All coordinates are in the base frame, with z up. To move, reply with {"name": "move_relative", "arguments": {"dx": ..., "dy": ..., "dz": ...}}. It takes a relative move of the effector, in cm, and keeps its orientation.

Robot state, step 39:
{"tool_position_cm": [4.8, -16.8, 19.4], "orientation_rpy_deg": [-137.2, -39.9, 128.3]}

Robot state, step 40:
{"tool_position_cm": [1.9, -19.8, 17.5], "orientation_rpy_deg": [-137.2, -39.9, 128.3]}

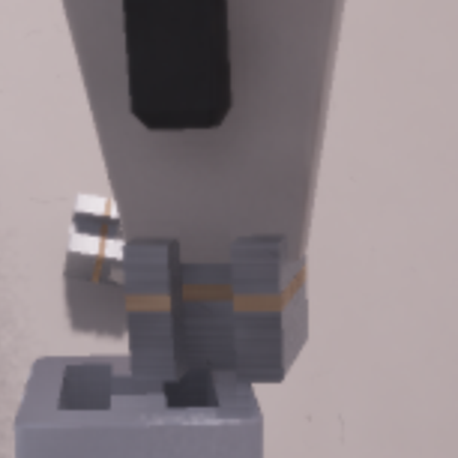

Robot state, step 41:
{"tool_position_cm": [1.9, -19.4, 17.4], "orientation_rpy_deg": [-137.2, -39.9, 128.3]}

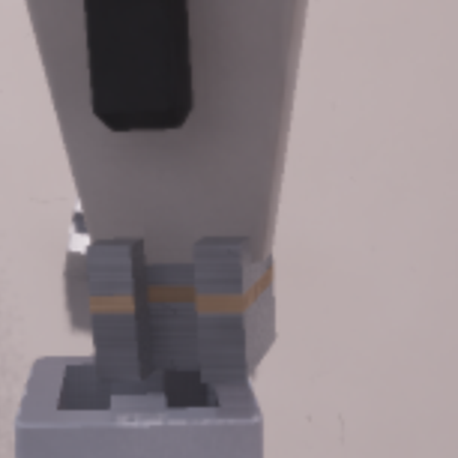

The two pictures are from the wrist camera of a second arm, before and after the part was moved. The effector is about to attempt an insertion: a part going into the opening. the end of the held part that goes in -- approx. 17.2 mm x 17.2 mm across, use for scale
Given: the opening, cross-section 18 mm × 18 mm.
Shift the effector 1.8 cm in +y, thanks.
{"name": "move_relative", "arguments": {"dx": 0.0, "dy": 1.8, "dz": 0.0}}
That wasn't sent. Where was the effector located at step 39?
[4.8, -16.8, 19.4]
